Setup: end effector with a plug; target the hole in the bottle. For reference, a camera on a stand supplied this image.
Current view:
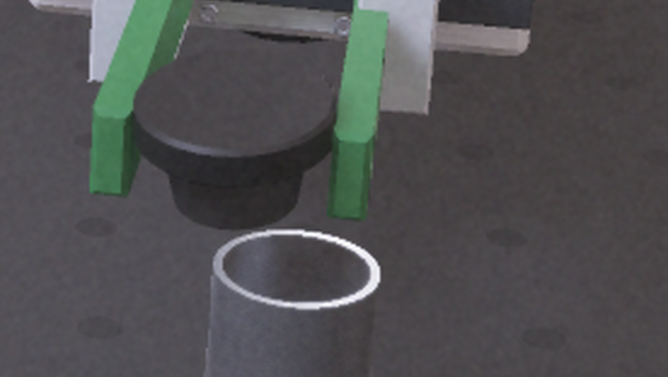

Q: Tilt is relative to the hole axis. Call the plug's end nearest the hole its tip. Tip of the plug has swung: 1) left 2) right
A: 2

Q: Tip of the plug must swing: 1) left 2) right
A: 1

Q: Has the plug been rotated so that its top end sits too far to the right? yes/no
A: no

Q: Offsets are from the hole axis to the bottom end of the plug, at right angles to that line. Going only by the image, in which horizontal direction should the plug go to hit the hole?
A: Rightward

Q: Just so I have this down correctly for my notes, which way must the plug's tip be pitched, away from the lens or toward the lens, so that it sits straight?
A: Toward

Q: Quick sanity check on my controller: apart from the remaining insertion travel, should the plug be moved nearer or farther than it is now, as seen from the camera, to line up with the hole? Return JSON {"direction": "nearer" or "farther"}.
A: {"direction": "nearer"}
